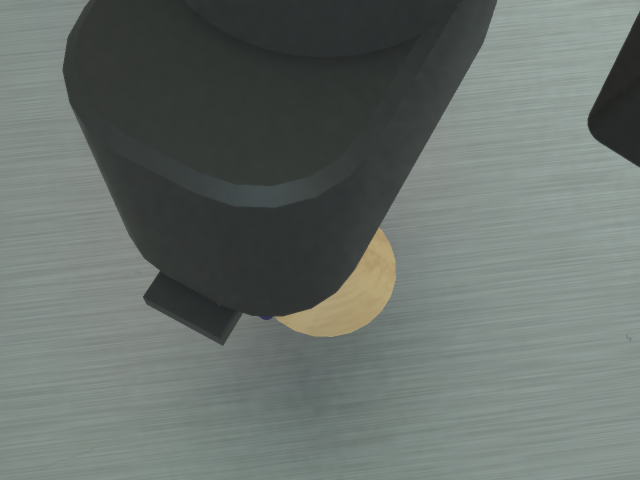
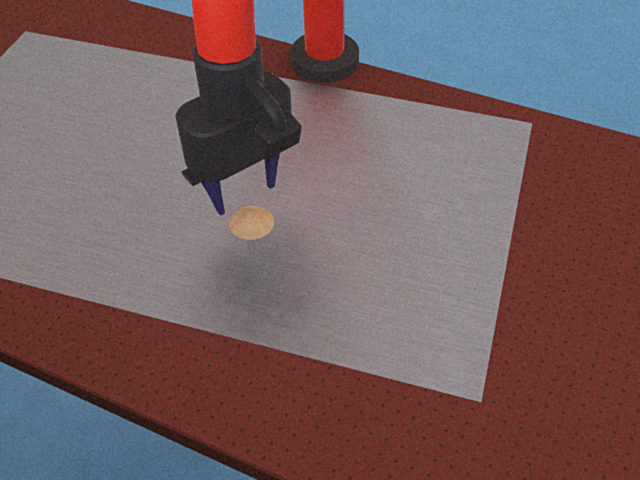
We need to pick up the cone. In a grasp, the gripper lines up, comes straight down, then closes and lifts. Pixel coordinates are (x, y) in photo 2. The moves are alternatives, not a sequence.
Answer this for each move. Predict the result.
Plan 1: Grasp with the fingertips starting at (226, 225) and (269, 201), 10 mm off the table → It slips out of the fingers as they lift.
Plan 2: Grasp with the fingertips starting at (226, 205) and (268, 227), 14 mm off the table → It slips out of the fingers as they lift.
